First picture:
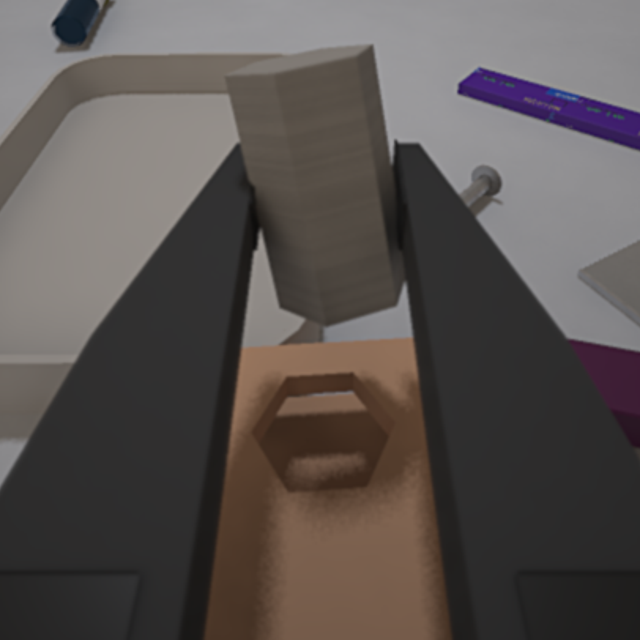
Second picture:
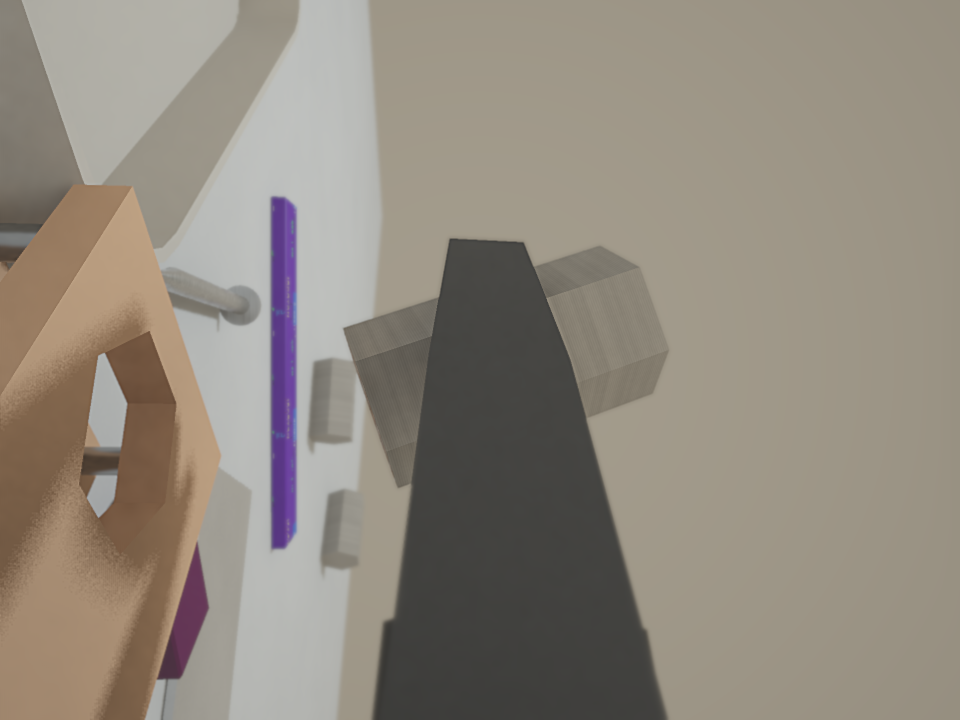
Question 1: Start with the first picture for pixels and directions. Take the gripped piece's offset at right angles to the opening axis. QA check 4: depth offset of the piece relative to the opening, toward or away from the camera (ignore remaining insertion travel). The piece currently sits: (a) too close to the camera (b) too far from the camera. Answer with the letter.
b
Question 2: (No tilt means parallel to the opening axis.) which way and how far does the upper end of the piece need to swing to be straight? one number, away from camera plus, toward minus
-18°
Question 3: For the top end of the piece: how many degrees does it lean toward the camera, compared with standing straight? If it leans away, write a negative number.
-18°
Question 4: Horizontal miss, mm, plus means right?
4.3 mm
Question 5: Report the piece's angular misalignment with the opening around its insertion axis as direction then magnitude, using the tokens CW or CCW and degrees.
CCW 12
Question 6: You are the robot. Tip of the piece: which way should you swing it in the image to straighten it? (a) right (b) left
b
